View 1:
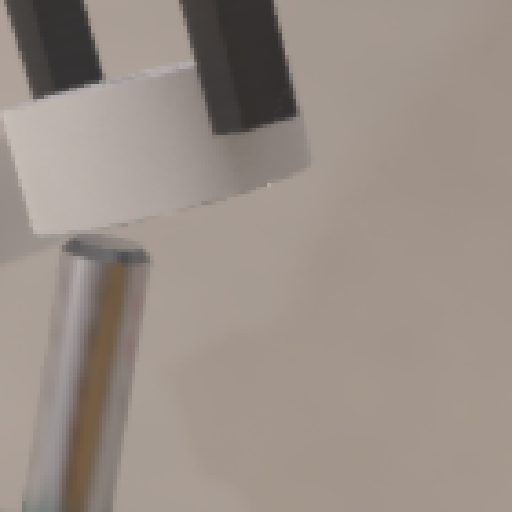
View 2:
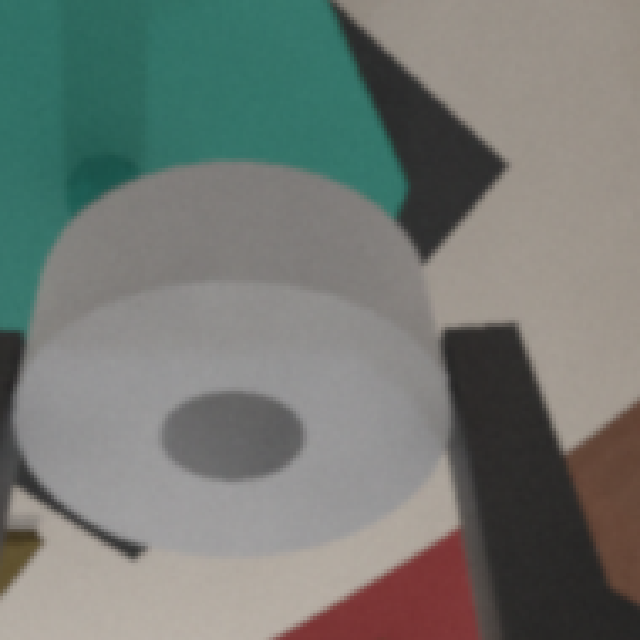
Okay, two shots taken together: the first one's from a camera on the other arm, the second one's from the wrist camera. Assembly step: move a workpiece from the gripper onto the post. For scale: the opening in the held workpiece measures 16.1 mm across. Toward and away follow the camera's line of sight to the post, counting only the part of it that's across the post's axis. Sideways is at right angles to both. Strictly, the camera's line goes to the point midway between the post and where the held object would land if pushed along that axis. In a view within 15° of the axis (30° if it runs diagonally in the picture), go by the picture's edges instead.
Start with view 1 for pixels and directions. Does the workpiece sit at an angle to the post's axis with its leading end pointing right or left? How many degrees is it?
Right, 23 deg
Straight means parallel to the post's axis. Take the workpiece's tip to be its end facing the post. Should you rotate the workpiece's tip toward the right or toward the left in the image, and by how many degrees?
Toward the left, 23°
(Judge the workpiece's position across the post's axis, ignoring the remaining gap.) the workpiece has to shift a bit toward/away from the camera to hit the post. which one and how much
away, 1.1 mm
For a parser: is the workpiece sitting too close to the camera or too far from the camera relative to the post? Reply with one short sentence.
It is too close to the camera.
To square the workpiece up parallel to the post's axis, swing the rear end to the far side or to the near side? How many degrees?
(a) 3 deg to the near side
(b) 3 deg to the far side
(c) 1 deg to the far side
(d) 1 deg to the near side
a
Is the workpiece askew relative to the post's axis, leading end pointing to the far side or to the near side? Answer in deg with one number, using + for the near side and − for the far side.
3
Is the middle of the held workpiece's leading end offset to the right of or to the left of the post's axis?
Right
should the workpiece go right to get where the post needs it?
no
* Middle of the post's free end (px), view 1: (108, 241)
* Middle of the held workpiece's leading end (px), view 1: (175, 196)
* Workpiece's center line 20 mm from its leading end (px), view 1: (145, 81)
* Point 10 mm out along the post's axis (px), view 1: (117, 184)
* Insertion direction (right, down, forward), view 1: [-0.16, 0.98, 0.12]
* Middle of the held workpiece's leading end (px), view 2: (233, 314)
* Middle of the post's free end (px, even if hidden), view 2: (175, 344)
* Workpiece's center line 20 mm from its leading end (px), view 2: (232, 430)
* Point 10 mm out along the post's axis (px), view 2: (190, 376)
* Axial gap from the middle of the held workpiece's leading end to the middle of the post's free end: 9.6 mm
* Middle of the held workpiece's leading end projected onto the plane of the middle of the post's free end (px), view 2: (216, 285)
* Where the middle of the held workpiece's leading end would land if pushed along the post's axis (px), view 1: (166, 251)
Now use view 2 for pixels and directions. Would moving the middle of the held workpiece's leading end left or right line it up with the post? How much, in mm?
Left, 8.6 mm
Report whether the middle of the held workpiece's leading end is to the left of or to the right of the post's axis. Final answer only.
Right
